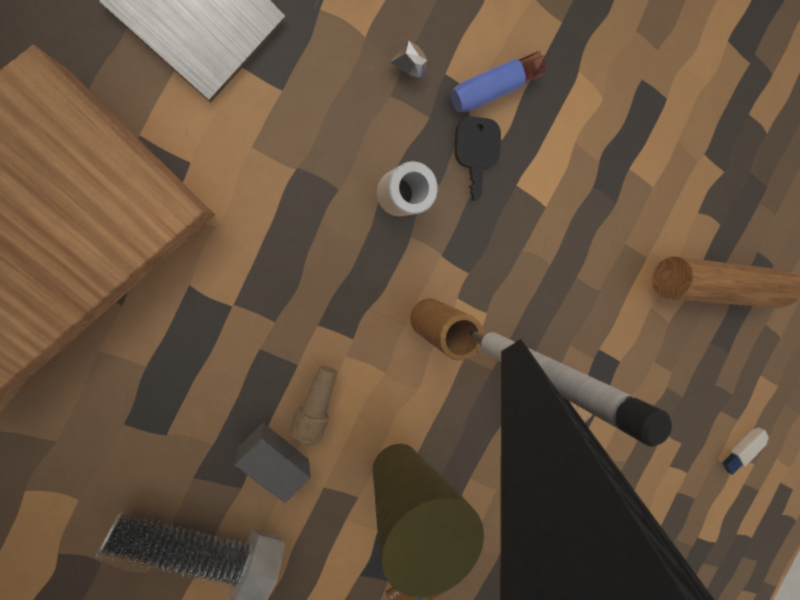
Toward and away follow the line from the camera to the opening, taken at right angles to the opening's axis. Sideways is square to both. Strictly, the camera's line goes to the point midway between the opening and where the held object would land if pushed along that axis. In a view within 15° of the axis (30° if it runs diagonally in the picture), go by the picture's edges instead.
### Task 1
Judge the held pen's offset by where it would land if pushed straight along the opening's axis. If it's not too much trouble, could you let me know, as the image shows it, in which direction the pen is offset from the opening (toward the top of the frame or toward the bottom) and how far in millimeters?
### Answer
Toward the top of the frame, 4.0 mm

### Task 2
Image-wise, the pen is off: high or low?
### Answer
High

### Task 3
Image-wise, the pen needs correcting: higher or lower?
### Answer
Lower

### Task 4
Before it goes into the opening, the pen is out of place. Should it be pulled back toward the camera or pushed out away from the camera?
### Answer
Pulled back

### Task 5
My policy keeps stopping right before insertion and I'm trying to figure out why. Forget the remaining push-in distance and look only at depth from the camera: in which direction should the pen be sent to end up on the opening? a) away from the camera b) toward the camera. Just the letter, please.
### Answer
b

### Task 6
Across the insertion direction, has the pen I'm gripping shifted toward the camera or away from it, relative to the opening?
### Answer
It has shifted away from the camera.

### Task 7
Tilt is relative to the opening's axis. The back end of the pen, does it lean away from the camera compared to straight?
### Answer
Yes
